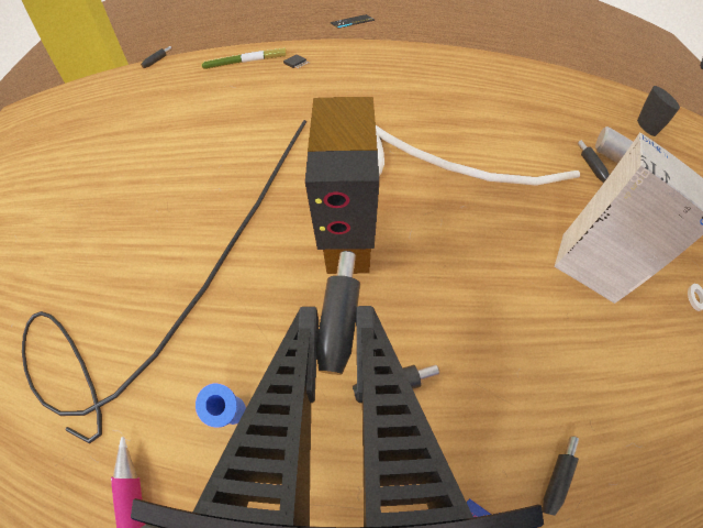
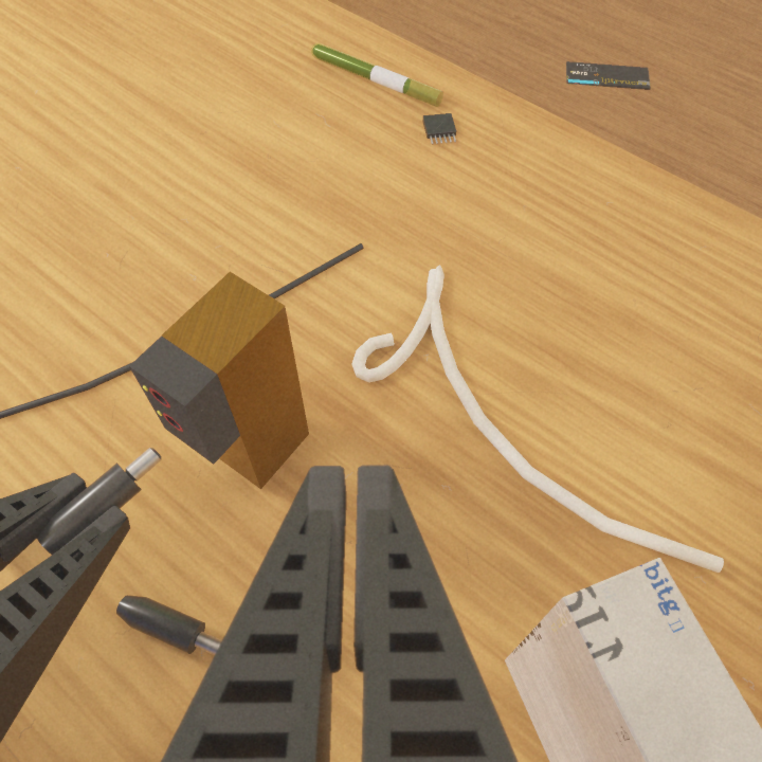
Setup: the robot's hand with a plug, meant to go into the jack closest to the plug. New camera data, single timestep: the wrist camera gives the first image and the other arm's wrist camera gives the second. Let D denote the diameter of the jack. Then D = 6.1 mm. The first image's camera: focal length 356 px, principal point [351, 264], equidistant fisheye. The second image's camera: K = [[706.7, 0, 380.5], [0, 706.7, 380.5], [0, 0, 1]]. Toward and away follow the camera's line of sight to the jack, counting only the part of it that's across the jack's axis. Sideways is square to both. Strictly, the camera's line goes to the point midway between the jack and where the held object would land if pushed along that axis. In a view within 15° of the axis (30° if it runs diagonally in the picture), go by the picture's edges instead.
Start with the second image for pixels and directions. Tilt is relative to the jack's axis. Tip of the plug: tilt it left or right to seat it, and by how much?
Left by 5°
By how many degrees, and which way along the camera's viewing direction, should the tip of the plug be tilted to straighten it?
7° away from the camera
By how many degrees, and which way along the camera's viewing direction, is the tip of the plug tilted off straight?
7° toward the camera
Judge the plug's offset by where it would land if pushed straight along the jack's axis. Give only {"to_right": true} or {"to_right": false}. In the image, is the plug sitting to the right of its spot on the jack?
{"to_right": true}
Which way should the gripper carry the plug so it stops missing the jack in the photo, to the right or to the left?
It should carry it to the left.
